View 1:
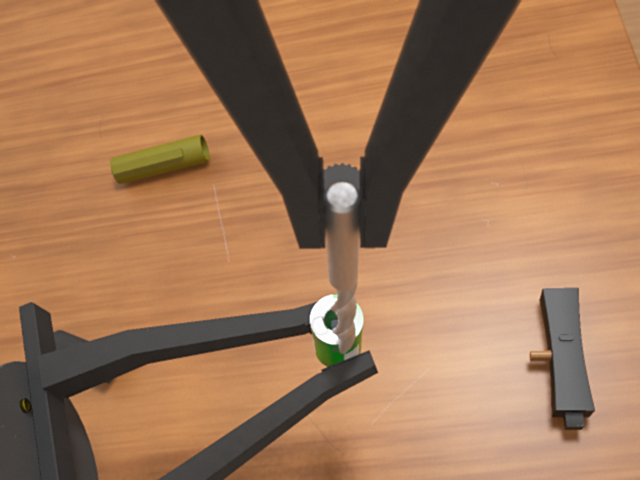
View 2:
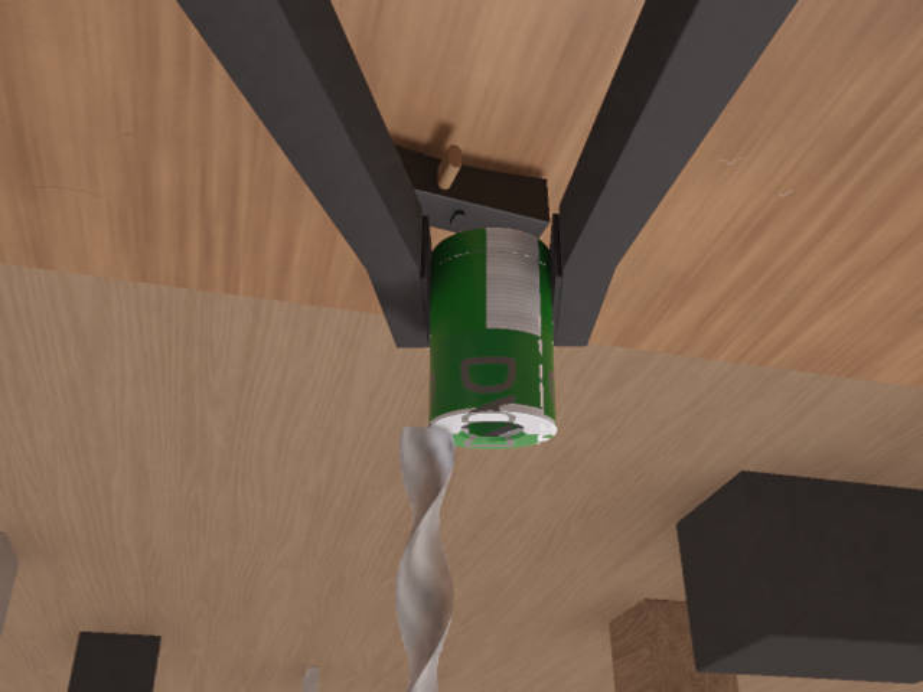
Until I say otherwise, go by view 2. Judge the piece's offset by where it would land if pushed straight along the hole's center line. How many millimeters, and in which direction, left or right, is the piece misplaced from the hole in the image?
8 mm, left
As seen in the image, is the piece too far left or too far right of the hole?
Too far left
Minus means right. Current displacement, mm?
8 mm
